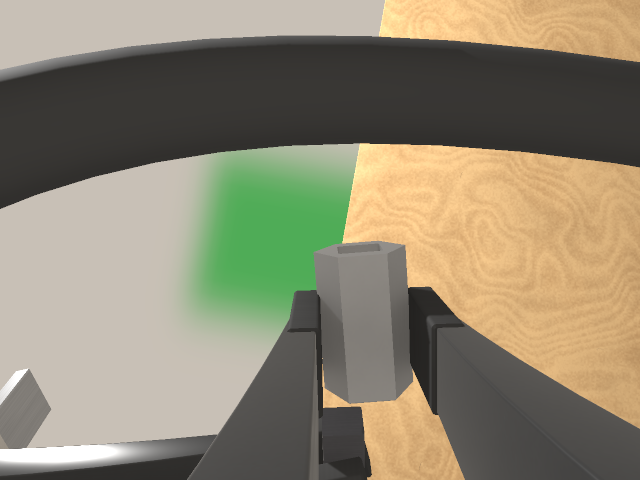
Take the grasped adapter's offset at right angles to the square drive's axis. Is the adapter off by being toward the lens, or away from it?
Away from the lens, 5.5 mm.
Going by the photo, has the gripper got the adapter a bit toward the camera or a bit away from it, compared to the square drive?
A bit away from the camera, 5.5 mm.
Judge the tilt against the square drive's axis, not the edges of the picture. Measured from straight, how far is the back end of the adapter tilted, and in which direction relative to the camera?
14°, away from the camera
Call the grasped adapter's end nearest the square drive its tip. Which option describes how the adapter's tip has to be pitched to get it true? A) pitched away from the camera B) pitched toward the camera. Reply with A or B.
A
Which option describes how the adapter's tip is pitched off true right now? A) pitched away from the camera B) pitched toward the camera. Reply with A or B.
B
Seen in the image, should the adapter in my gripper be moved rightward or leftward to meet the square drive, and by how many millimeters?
Leftward, 6.3 mm
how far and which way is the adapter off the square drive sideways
6.3 mm right
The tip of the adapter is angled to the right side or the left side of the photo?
It is angled to the right side.
